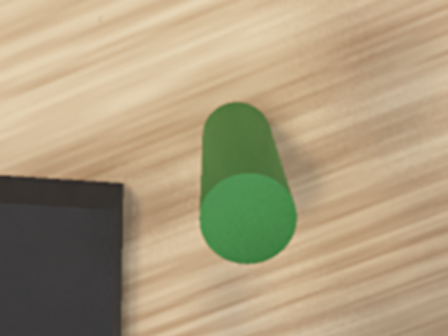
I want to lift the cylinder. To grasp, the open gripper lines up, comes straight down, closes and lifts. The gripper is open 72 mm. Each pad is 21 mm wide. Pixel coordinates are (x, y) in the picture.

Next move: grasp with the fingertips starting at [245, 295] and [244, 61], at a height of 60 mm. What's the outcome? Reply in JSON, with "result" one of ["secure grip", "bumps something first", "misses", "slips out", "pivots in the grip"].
{"result": "secure grip"}
